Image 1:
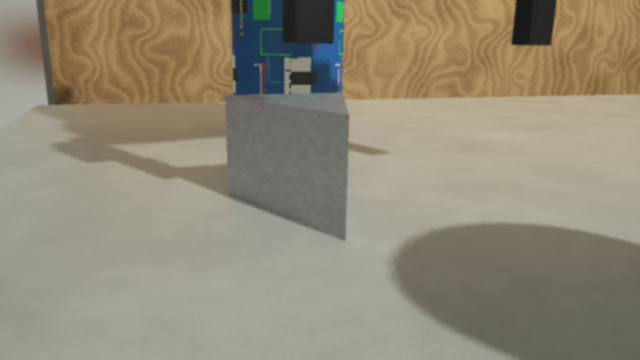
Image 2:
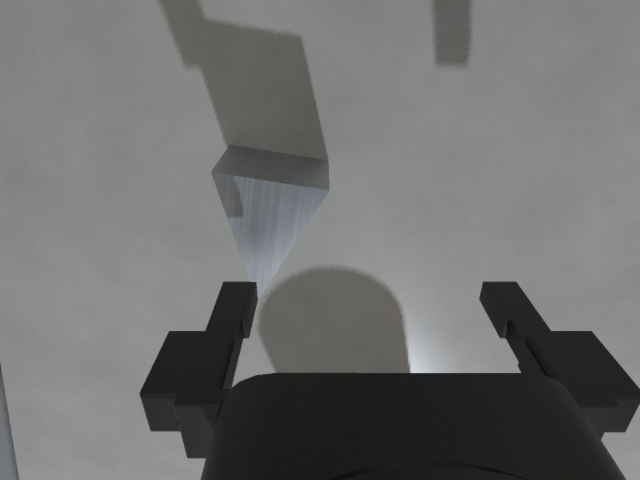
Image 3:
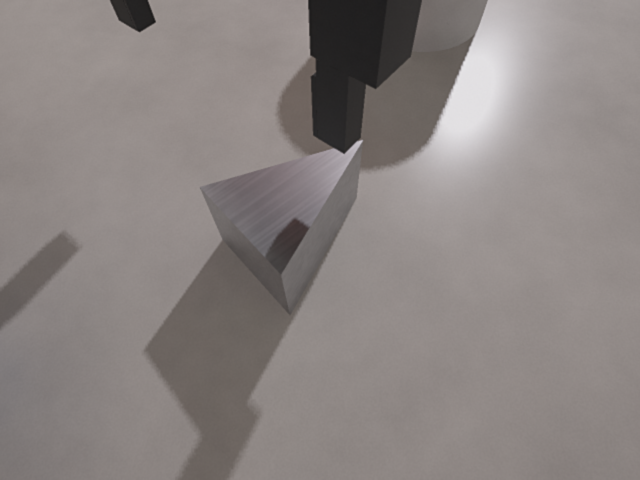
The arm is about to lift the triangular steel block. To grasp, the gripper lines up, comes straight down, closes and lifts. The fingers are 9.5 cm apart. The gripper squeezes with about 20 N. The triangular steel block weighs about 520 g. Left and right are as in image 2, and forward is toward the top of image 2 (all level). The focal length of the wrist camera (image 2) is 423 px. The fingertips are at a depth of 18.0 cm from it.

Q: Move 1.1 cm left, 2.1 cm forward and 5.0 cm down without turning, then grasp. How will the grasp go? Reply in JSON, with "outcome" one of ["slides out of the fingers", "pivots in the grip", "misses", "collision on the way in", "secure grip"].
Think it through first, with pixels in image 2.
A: Open fingertips: (245, 198) and (433, 198)
Their height above the table: 1.2 cm
Way in: a finger hits the triangular steel block at (226, 215).
Answer: {"outcome": "collision on the way in"}
